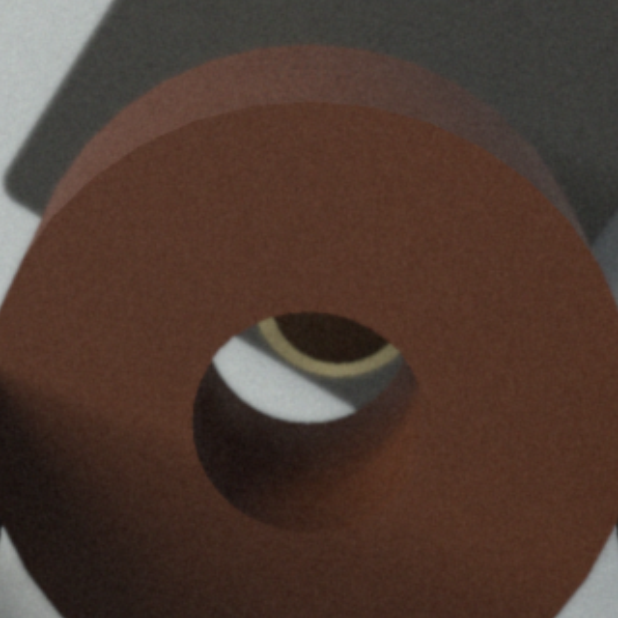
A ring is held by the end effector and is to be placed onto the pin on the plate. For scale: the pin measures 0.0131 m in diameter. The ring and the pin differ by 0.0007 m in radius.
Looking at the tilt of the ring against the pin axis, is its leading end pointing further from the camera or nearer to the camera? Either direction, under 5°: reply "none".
none
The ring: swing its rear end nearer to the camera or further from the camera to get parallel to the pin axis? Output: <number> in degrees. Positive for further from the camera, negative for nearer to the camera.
0
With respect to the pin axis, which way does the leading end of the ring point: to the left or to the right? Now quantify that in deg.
0°
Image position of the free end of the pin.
[339, 299]
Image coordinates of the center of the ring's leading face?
[308, 325]
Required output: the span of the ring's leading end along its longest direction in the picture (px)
571
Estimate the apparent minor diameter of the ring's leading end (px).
541
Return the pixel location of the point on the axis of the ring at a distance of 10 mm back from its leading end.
[308, 374]
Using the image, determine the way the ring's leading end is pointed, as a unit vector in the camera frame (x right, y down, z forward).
[0.00, -0.21, 0.98]
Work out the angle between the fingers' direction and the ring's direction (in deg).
0
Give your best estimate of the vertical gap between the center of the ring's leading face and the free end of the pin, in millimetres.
6
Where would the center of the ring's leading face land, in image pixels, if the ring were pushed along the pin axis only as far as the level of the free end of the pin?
[308, 297]
